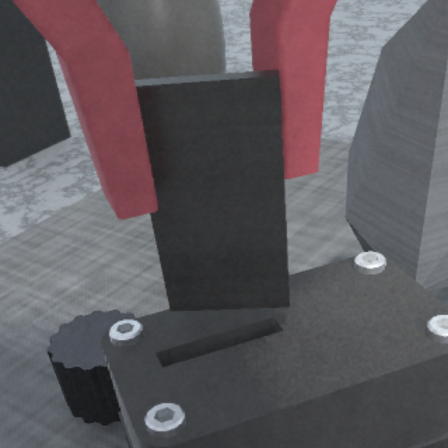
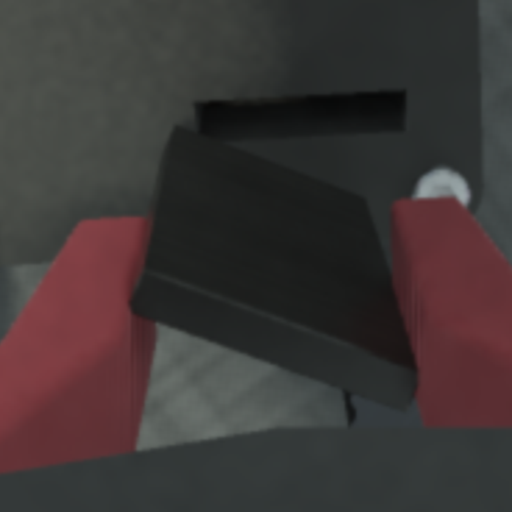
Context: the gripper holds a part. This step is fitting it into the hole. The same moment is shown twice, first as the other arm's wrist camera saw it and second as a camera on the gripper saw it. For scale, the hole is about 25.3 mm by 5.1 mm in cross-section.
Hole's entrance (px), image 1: (220, 341)
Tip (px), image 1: (230, 304)
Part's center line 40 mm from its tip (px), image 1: (203, 88)
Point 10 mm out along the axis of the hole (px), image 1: (214, 298)
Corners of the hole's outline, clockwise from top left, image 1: (155, 352), (273, 317), (283, 330), (162, 367)
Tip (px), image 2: (264, 175)
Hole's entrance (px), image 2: (301, 116)
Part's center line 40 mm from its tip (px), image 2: (276, 334)
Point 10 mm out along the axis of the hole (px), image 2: (305, 141)
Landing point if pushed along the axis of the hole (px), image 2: (264, 164)
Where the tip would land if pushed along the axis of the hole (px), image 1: (232, 320)

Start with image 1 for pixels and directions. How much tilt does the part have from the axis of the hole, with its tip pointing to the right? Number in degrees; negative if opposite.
1

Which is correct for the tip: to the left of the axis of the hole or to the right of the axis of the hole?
Right

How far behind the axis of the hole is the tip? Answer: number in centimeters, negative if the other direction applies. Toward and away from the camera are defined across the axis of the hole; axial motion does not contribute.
0.67

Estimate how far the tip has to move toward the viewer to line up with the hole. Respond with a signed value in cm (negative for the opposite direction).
0.67

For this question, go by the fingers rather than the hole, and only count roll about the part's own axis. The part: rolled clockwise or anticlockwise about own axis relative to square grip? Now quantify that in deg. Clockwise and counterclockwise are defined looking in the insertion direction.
Clockwise, 25 degrees

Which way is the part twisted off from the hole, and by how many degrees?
Clockwise, 25°
